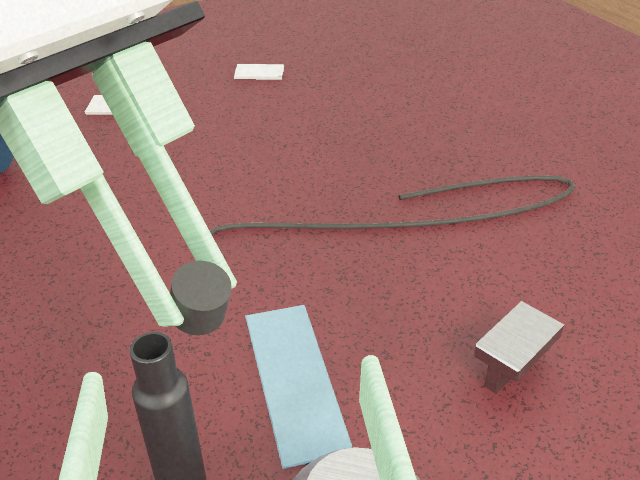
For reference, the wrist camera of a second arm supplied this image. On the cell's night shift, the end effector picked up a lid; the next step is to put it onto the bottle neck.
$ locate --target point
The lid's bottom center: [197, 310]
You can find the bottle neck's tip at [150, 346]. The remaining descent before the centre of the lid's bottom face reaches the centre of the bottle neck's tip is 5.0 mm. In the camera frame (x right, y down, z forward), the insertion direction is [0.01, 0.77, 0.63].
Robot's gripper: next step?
Swing the lid's top 9 deg left and 16 deg away from the camera, pivoting on its bottom. Shift the lid 1.62 cm left and 0.63 cm toward the camera. Then guide it straight on.
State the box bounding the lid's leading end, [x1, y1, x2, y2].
[168, 287, 225, 335]
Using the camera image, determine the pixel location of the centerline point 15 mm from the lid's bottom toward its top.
[201, 285]
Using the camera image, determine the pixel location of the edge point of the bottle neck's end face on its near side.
[153, 362]
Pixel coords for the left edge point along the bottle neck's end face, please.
[129, 351]
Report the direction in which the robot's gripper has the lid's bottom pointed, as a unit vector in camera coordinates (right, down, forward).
[-0.23, 0.59, 0.77]
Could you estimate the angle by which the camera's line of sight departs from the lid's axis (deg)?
32 deg
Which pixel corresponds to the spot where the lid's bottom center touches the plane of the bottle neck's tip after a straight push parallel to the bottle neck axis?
[198, 321]
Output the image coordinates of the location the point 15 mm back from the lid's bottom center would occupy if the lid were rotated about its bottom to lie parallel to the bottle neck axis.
[191, 276]
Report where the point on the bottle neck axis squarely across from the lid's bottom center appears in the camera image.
[148, 335]
